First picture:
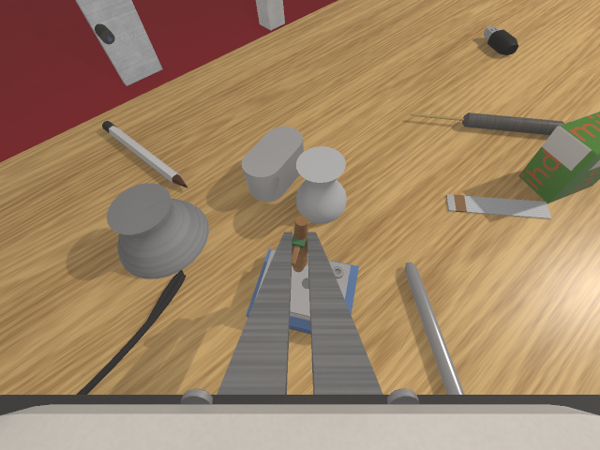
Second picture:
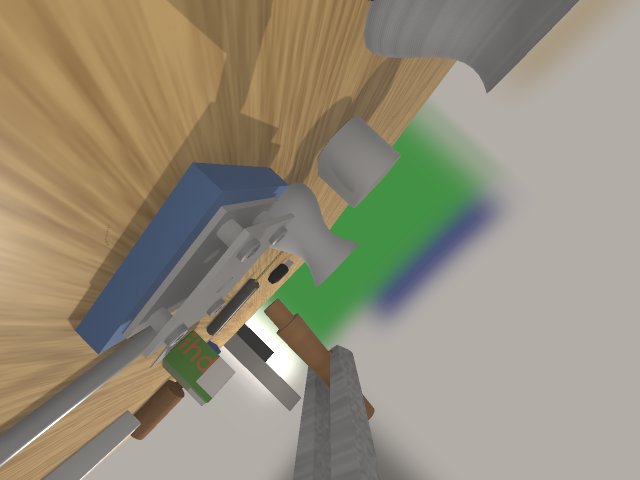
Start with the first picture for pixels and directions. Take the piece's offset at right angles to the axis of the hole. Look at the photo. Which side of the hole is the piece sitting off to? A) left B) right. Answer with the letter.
A

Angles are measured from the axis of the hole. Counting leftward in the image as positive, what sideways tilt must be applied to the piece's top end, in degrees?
6°

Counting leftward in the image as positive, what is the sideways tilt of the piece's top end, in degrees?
-6°

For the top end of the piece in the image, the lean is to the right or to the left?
right

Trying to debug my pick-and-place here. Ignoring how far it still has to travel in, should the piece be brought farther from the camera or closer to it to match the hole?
Closer

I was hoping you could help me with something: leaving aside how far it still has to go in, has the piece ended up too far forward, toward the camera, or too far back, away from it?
back

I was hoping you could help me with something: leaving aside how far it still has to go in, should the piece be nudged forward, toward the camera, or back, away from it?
forward
